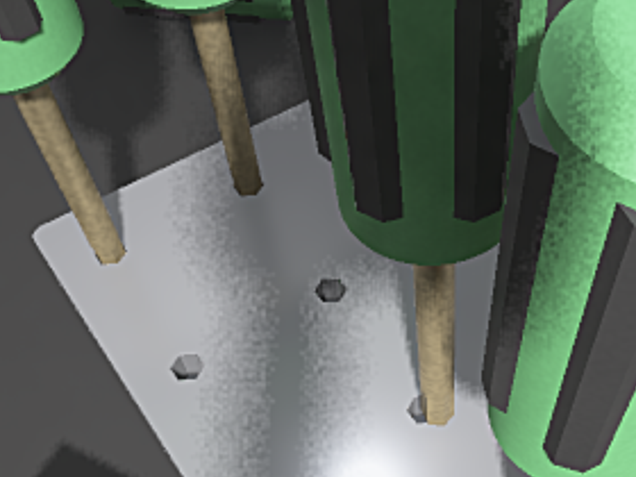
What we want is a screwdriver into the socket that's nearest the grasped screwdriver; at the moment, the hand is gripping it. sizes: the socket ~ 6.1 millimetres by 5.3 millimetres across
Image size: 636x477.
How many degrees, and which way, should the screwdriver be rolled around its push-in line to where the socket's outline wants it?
13° counterclockwise.
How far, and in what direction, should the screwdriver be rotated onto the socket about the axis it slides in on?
13 degrees counterclockwise
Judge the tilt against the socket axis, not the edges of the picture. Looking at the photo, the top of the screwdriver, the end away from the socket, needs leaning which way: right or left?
right
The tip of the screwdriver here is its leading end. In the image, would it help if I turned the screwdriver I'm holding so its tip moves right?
No
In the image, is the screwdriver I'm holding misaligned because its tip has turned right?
Yes
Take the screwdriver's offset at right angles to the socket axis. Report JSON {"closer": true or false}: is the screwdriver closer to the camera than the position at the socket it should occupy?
{"closer": true}
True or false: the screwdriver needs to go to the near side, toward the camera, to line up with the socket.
False
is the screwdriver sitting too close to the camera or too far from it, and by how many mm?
too close to the camera, 1.8 mm
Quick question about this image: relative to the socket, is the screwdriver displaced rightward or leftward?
It's displaced rightward.
